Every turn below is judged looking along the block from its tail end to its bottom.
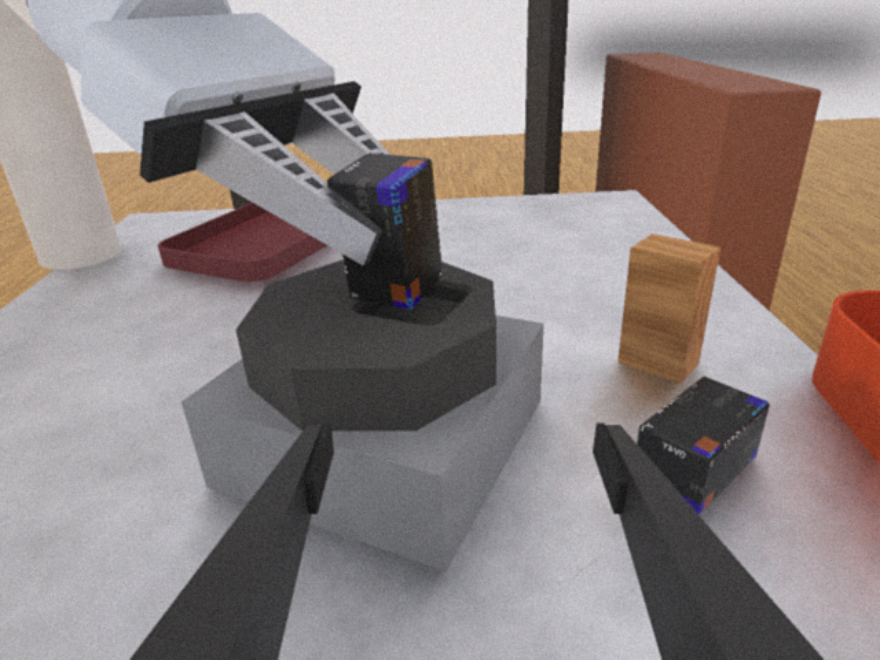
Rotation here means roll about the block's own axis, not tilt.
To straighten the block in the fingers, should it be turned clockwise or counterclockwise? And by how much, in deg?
5° clockwise
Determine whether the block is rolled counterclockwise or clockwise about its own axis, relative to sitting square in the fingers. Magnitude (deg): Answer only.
5° counterclockwise
